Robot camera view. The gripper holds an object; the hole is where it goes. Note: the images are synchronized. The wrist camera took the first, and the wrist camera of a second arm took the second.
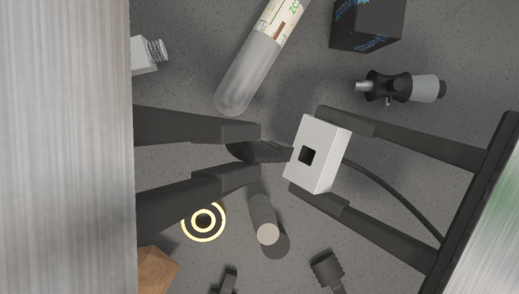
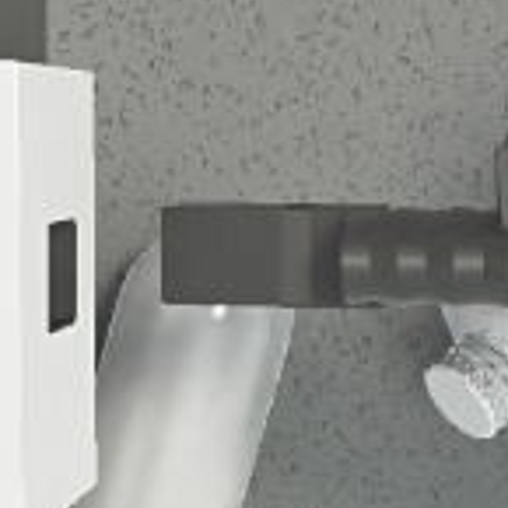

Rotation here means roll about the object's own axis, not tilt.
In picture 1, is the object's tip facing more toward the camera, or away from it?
away
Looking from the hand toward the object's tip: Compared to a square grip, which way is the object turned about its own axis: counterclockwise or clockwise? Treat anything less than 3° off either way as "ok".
clockwise
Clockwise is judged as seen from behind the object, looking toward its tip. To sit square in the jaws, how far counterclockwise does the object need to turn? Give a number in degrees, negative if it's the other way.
19.0
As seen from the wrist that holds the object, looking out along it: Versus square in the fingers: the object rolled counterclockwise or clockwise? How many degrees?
19.0° clockwise
